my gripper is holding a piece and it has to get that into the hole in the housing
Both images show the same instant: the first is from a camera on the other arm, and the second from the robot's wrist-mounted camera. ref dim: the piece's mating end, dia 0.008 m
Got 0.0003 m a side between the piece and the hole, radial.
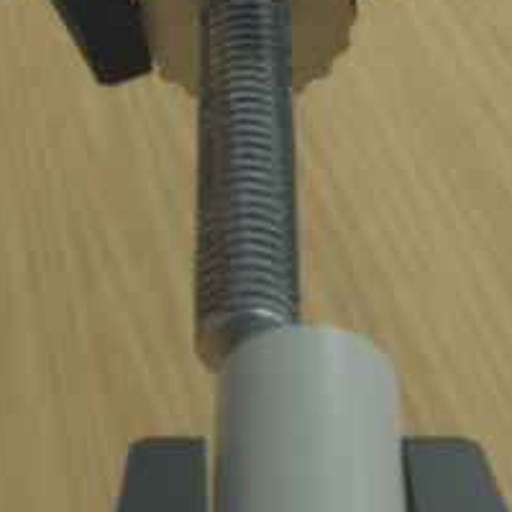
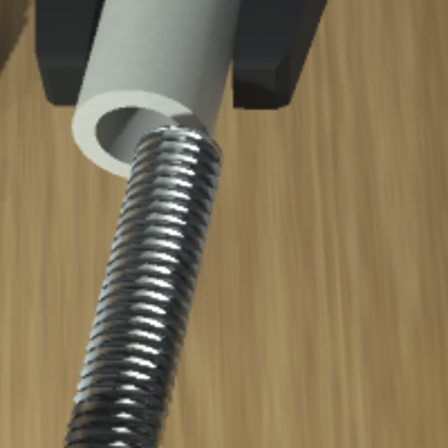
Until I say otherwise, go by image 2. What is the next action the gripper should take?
Tilt the piece's tail end 3° further from the camera, pivoting on its tip. Move the piece 3.8 mm to the left and 2.2 mm further from the camera. Then guide it straight in.
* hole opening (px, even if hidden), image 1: (305, 387)
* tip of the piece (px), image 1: (247, 349)
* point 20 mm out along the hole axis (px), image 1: (300, 198)
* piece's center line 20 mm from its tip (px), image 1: (246, 156)
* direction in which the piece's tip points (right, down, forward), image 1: [-0.04, 0.82, -0.57]
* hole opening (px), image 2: (140, 138)
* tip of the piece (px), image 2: (180, 153)
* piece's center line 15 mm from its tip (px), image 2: (147, 293)
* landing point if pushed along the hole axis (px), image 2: (185, 132)
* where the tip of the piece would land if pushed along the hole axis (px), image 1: (247, 373)
